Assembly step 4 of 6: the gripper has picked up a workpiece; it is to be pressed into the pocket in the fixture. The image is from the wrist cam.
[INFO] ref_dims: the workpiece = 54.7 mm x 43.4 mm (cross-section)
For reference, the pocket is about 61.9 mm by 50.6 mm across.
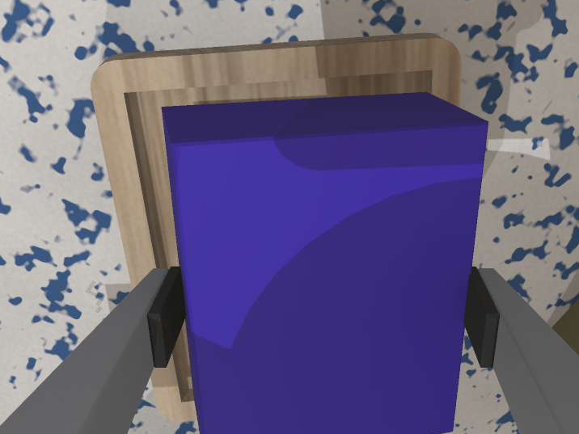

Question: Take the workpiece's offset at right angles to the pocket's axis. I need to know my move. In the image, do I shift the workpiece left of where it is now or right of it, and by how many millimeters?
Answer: Left of it, 1.4 mm

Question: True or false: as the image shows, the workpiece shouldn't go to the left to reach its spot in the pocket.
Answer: False

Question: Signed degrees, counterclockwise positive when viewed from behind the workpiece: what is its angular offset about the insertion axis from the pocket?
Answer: -3

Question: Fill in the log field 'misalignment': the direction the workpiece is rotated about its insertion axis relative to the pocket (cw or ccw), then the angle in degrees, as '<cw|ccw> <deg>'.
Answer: cw 3

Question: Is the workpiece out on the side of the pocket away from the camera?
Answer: No

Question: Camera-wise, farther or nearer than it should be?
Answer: Nearer

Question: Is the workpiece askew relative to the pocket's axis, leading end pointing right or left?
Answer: Left

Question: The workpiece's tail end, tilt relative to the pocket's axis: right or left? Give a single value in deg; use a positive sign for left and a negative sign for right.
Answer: -8
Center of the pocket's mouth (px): (294, 252)
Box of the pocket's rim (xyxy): [123, 69, 432, 402]
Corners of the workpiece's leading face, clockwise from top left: (161, 106), (425, 91), (406, 364), (193, 398)
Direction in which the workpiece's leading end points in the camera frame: [-0.26, -0.45, 0.85]
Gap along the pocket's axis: 4.4 mm
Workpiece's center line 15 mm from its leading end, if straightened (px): (311, 293)
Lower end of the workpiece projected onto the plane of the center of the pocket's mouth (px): (299, 244)
